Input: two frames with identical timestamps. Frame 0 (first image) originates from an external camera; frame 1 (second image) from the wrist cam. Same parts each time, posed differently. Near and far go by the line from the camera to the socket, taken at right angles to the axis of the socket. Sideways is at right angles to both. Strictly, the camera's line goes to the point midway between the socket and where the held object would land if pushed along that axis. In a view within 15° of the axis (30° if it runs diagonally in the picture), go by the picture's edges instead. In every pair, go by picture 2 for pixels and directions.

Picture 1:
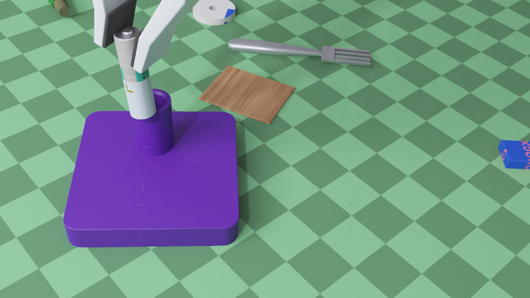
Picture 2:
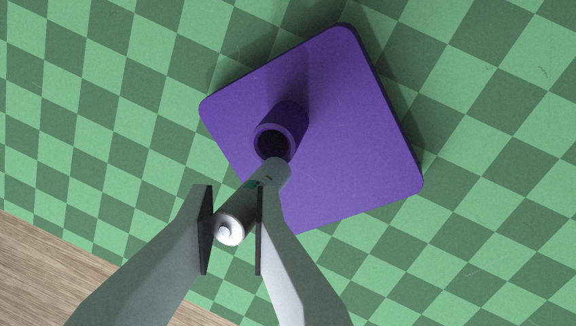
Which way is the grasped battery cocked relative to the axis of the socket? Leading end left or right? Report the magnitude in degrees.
6° right
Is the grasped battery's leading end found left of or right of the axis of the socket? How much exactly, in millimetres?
7.8 mm right
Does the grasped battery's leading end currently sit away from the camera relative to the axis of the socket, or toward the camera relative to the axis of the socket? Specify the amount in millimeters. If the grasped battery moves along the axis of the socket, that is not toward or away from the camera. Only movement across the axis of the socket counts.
9.5 mm away

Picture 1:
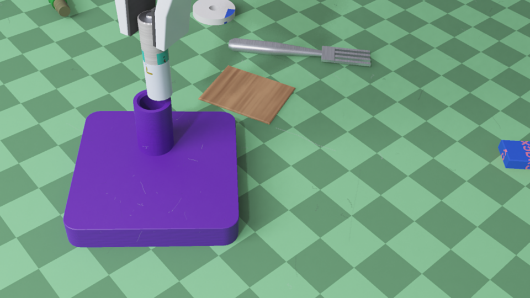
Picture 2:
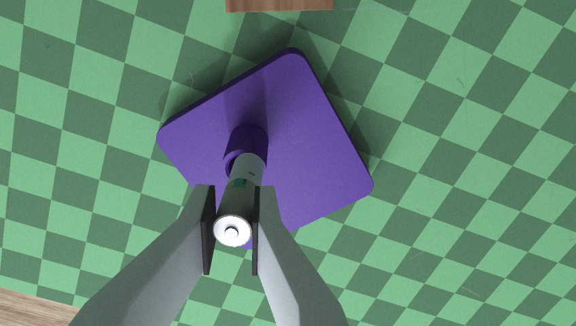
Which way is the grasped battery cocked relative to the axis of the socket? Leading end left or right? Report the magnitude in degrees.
2° right
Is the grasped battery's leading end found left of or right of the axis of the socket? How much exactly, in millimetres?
2.3 mm right
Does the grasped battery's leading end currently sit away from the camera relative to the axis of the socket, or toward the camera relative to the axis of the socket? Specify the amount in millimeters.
4.5 mm toward

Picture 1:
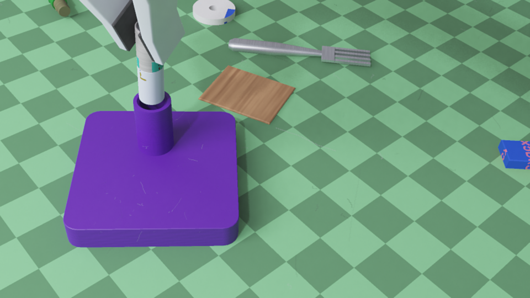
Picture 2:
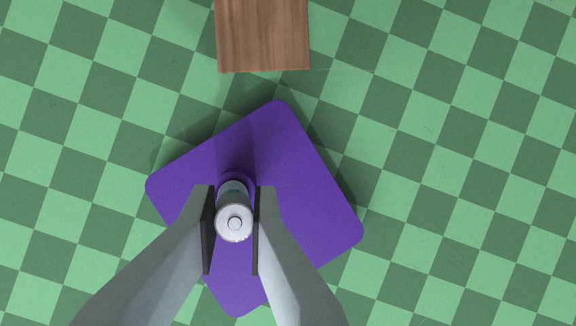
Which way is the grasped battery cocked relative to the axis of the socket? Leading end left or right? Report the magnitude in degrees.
5° left
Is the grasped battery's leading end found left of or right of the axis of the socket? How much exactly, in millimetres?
0.0 mm
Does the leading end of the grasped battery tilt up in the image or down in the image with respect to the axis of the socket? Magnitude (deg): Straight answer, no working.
3° up
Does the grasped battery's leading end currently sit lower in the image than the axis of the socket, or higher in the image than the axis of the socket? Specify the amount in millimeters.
0.0 mm

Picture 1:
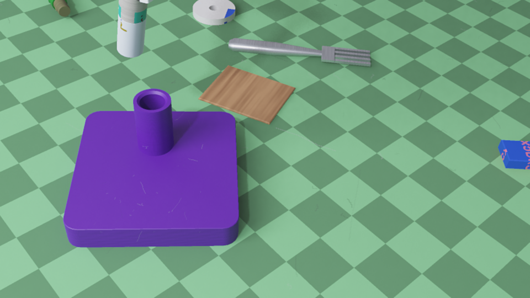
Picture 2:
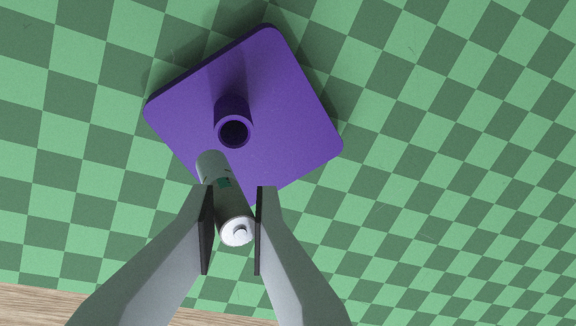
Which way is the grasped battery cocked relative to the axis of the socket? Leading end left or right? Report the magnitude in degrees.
12° left
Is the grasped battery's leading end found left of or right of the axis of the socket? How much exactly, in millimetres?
12.0 mm left
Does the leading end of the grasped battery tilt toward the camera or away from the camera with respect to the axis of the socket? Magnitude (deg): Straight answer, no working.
2° toward
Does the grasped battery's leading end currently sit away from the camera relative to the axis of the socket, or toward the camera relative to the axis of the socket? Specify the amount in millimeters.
0.0 mm

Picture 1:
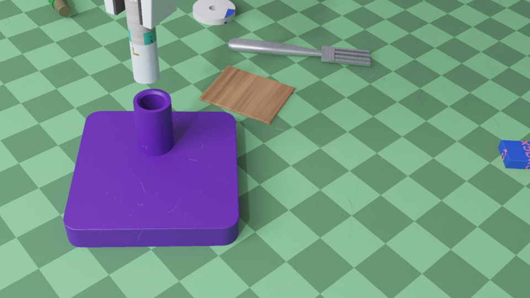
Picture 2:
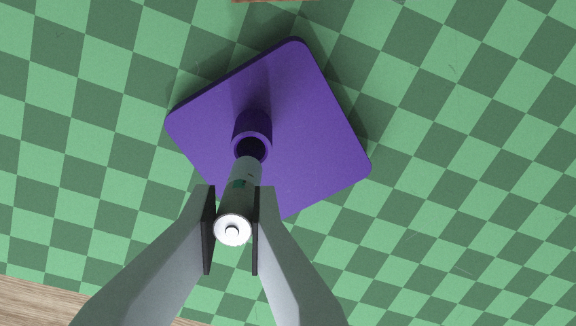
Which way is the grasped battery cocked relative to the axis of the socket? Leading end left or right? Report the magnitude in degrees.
3° right
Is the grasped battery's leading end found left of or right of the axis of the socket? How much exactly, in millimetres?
0.7 mm left
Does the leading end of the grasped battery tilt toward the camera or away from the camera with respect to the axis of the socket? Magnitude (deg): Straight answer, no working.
2° away
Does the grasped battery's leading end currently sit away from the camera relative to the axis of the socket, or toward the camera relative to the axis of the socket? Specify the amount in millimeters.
1.6 mm away

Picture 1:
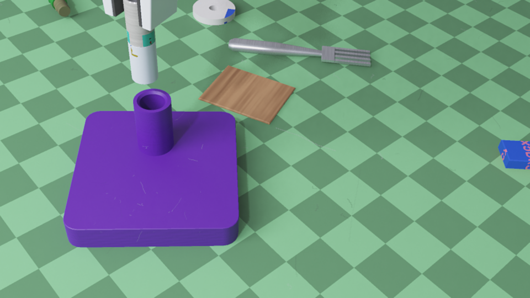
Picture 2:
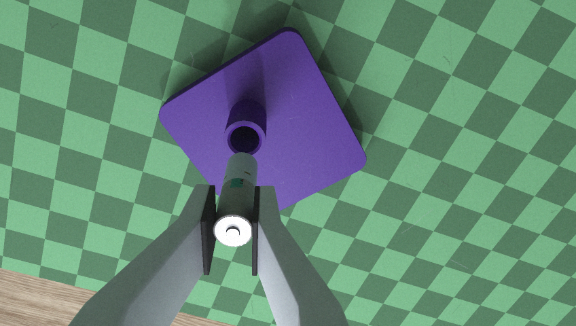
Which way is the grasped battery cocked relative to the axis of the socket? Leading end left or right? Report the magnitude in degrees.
0°
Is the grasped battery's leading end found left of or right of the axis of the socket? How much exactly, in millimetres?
0.7 mm right
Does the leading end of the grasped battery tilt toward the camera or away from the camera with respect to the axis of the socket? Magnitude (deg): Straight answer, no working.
0°
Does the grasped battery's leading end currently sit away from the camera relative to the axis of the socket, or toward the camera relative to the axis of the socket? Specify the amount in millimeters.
4.1 mm away
